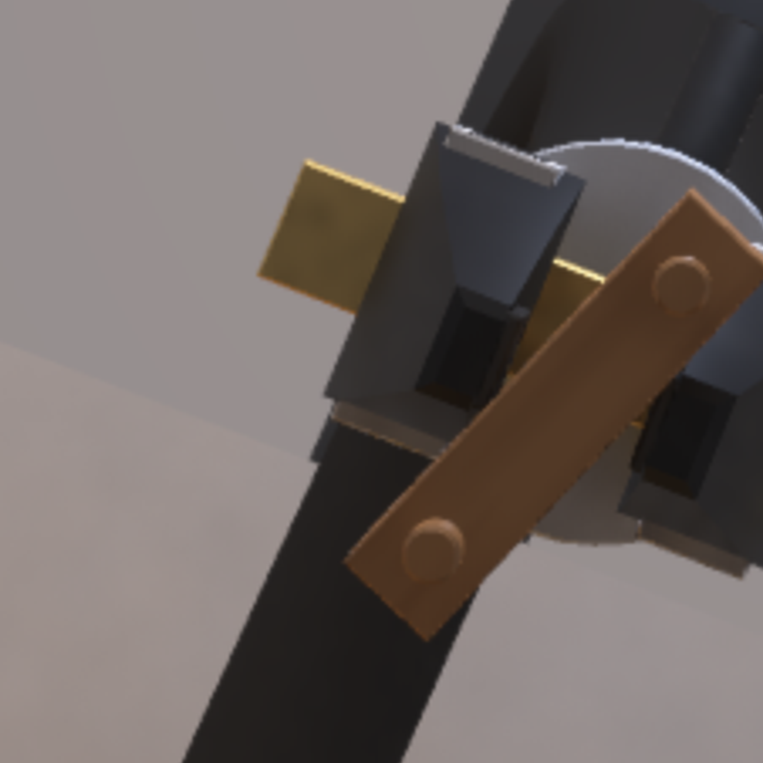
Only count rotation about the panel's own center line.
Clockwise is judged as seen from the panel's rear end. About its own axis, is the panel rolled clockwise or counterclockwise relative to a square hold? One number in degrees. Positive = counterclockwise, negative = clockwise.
21

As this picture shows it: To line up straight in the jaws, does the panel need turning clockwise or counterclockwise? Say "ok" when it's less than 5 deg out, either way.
counterclockwise

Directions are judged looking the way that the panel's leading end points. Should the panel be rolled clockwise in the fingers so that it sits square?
yes
